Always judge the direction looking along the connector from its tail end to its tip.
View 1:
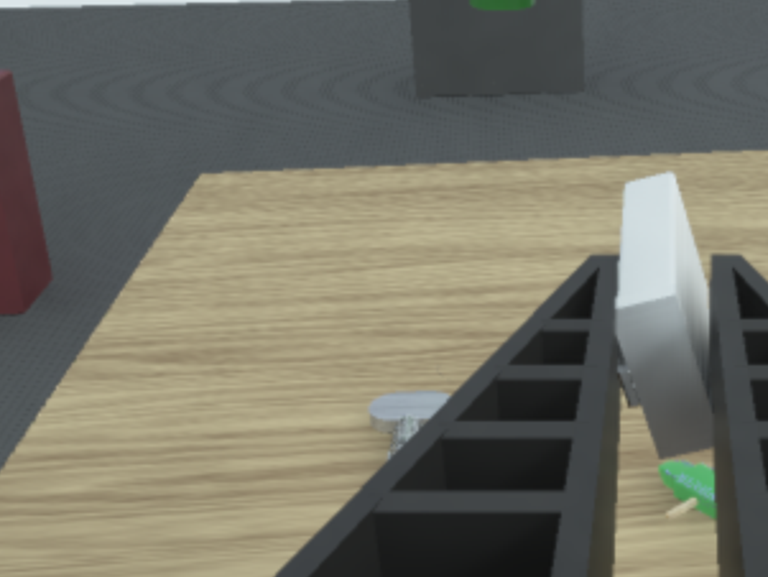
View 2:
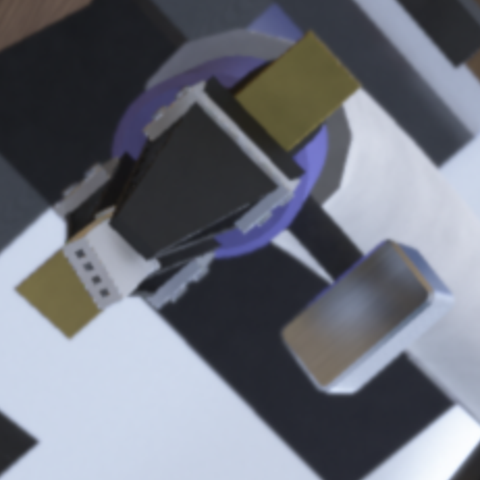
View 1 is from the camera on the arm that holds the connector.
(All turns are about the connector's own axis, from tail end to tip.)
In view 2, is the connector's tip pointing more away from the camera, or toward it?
toward
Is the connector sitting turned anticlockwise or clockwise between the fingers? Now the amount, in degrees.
15° anticlockwise
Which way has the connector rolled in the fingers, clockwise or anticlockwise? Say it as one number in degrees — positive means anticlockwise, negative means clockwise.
15
